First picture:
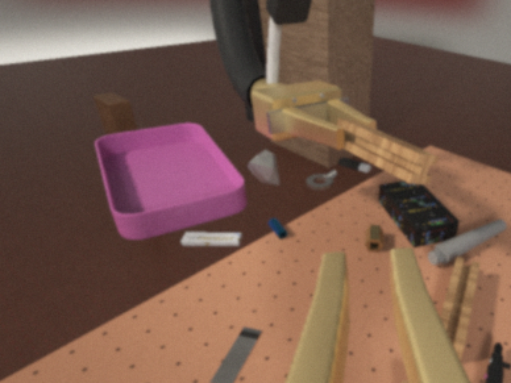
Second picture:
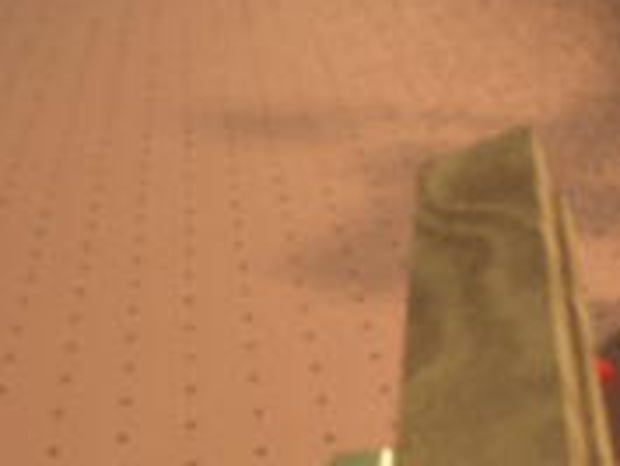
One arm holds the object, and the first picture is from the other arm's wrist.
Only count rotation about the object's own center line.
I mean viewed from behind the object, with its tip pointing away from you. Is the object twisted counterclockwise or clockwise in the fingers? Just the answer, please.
Counterclockwise
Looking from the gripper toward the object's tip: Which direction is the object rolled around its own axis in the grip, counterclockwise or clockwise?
Counterclockwise
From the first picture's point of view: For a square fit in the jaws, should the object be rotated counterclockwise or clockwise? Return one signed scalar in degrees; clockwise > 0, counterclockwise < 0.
-19
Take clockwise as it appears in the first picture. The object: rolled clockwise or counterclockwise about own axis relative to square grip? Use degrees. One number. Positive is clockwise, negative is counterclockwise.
19
